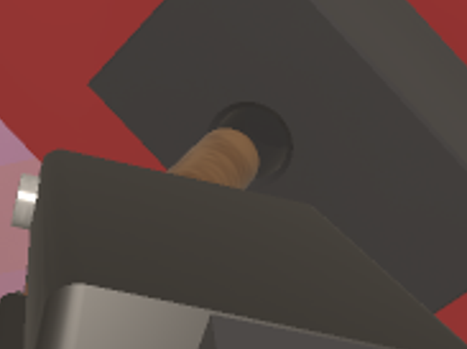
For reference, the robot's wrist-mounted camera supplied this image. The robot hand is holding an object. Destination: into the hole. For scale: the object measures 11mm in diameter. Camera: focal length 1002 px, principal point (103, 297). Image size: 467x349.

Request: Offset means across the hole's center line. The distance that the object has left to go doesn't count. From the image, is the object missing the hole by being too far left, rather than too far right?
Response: Yes
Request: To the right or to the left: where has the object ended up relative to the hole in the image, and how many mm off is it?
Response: To the left, 1.0 mm
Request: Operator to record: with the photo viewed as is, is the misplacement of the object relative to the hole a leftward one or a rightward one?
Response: Leftward
